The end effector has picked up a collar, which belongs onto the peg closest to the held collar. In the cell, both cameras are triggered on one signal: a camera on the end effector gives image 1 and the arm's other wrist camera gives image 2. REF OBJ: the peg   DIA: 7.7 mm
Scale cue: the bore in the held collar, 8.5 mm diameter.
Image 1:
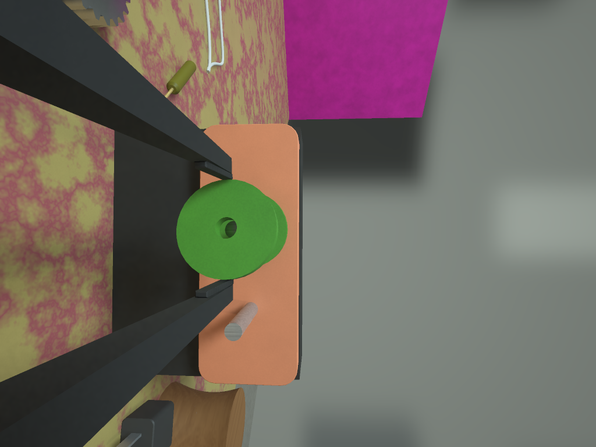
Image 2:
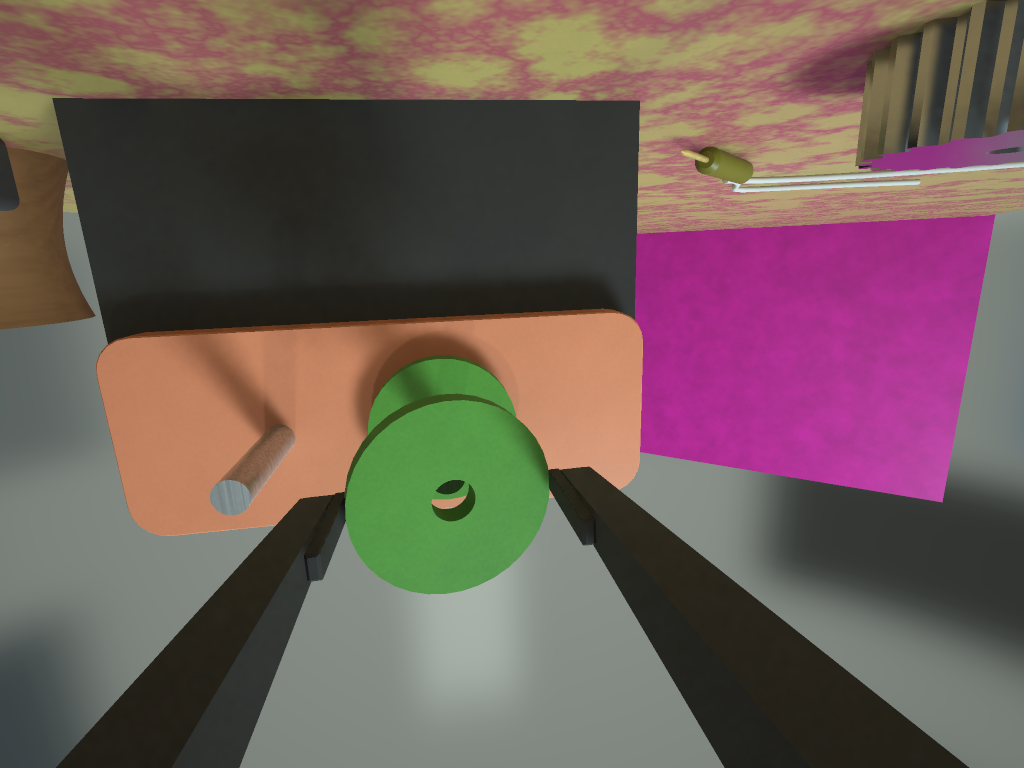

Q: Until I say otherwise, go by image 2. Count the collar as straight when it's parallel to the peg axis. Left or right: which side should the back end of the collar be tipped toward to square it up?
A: Left

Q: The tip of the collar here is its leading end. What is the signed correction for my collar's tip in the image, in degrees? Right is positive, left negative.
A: 10°
